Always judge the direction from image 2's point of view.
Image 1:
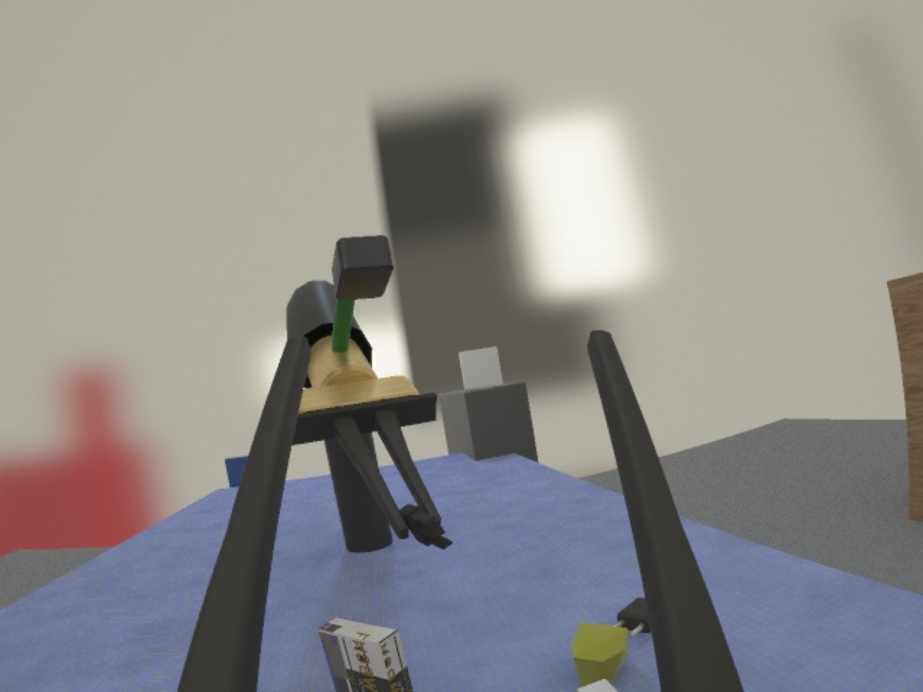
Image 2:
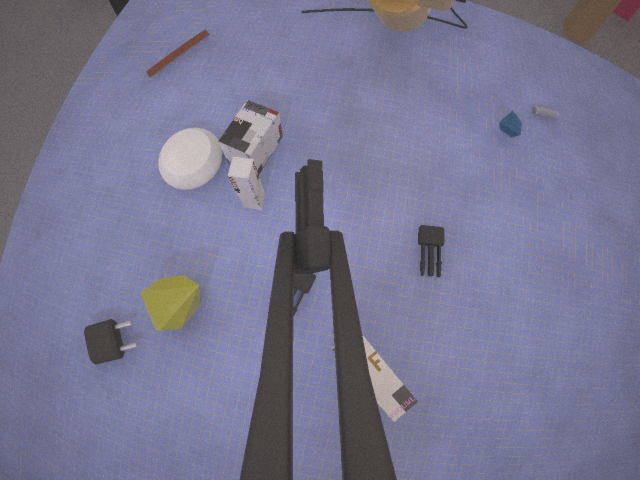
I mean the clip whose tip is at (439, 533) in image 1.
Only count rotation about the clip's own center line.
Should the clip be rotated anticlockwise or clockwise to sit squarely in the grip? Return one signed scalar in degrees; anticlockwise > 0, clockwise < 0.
22
